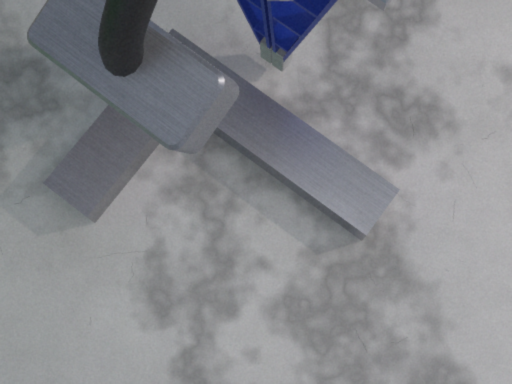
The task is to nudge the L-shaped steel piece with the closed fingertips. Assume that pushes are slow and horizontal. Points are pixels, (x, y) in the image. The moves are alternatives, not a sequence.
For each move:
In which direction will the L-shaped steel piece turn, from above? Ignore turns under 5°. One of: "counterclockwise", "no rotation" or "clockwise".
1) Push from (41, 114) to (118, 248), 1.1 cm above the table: counterclockwise
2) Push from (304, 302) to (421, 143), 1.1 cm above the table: counterclockwise
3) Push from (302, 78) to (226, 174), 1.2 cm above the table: clockwise
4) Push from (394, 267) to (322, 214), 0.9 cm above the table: no rotation
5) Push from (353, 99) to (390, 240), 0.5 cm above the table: clockwise
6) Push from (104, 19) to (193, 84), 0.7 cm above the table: clockwise
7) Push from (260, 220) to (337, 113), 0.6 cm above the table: counterclockwise
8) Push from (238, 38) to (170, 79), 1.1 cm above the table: counterclockwise
